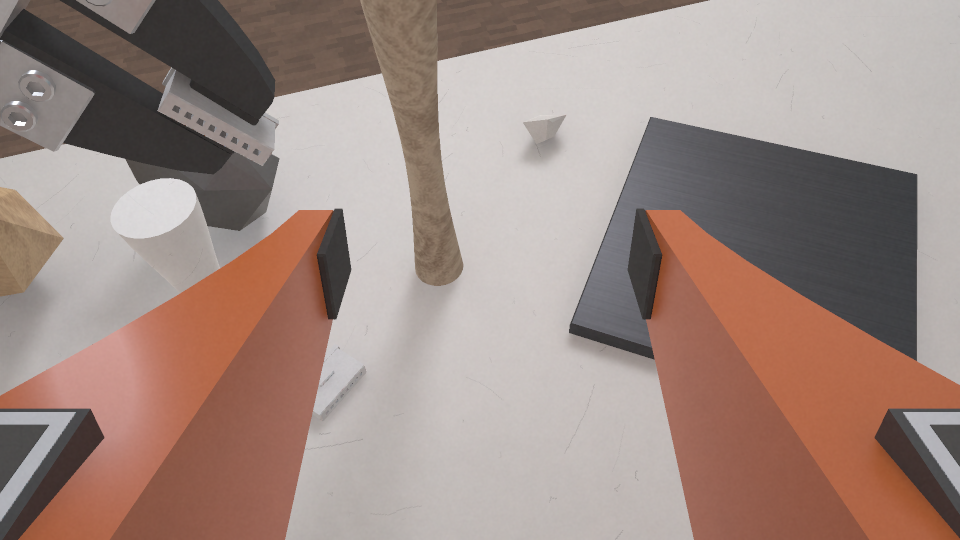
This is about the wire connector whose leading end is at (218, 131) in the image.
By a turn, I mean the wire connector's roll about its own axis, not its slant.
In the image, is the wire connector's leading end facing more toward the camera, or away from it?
toward
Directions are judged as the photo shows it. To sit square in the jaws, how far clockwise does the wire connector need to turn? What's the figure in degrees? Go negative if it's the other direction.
+3
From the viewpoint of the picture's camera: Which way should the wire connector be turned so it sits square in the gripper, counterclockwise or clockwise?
clockwise
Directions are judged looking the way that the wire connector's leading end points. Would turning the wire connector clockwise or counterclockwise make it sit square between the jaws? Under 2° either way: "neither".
counterclockwise
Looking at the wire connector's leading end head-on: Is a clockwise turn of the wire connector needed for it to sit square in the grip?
yes
